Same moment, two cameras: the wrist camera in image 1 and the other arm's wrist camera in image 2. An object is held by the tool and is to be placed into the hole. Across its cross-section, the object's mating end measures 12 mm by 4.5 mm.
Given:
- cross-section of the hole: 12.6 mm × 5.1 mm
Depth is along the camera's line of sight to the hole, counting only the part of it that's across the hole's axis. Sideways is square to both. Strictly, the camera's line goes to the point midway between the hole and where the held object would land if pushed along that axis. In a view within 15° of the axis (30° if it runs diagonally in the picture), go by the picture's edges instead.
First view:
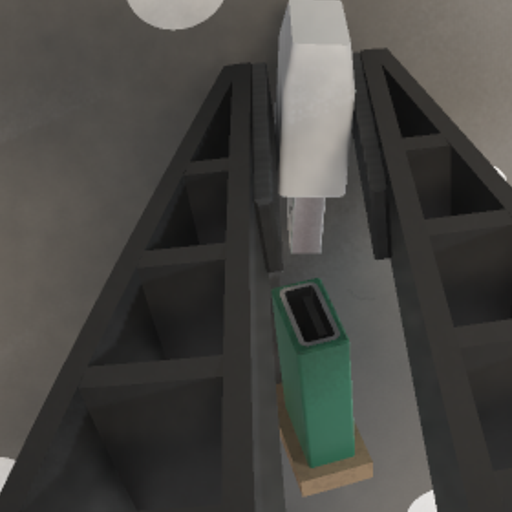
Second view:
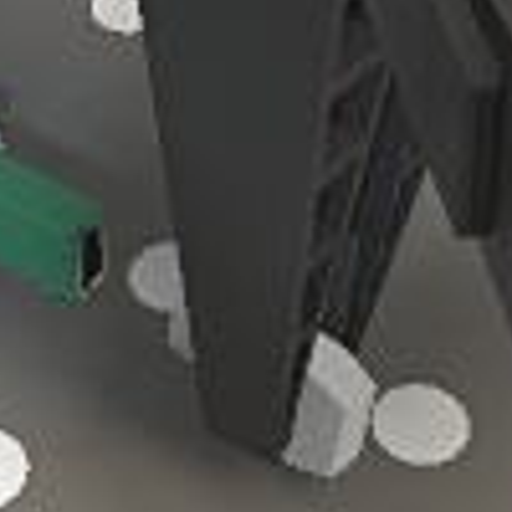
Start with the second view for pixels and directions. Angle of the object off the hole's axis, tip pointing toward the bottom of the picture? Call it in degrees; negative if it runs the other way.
-6

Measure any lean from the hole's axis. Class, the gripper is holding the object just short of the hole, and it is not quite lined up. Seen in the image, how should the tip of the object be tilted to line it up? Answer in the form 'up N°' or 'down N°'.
down 6°

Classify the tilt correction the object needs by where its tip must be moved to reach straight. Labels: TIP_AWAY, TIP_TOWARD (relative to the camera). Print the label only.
TIP_TOWARD

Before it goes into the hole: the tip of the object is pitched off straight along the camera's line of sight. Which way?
Away from the lens

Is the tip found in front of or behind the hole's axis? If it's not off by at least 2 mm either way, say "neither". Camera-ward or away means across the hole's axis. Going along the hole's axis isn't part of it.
neither

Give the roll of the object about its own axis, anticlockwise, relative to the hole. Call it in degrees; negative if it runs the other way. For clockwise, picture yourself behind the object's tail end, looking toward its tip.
-13
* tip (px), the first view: (303, 229)
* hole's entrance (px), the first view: (308, 313)
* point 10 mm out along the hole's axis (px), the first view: (305, 267)
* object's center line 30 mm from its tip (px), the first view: (316, 49)
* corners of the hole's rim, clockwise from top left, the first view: (283, 291), (312, 284), (335, 335), (305, 343)
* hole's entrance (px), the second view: (91, 257)
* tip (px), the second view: (180, 308)
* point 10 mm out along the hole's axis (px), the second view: (141, 285)
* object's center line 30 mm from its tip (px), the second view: (330, 416)
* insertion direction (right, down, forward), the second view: [-0.80, -0.38, 0.46]
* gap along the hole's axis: 17.6 mm
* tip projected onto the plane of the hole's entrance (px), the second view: (90, 258)
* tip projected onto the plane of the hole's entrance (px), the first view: (309, 312)

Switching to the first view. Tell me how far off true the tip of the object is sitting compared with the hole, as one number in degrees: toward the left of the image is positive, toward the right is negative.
7°
